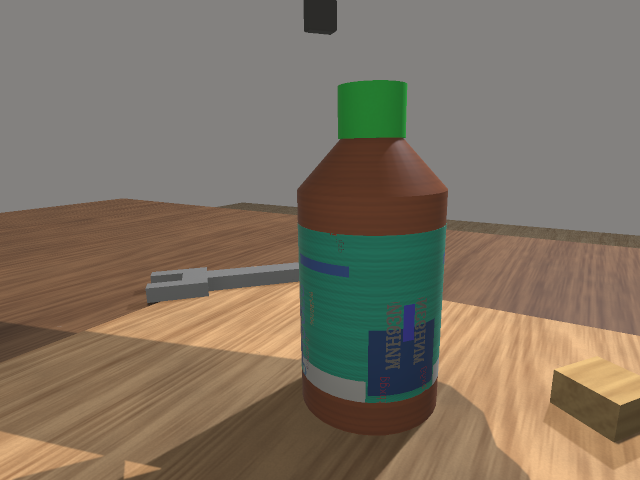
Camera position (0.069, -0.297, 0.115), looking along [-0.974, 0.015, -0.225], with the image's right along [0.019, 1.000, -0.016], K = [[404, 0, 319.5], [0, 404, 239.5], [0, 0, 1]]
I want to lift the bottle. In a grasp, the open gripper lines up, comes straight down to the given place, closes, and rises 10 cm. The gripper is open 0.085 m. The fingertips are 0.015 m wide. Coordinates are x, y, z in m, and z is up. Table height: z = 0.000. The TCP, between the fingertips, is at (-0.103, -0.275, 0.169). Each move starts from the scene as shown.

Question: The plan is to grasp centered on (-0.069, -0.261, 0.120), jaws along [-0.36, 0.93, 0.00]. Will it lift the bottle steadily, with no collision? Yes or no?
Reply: No

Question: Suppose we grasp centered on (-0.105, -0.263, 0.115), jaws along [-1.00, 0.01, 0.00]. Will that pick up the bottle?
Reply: Yes

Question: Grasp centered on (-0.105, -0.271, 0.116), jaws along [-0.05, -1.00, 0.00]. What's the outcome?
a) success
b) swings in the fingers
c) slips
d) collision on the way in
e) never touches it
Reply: a

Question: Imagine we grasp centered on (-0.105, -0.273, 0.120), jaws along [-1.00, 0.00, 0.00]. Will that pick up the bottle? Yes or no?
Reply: Yes

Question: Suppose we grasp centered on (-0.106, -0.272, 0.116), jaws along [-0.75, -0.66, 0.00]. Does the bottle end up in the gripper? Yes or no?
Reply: Yes
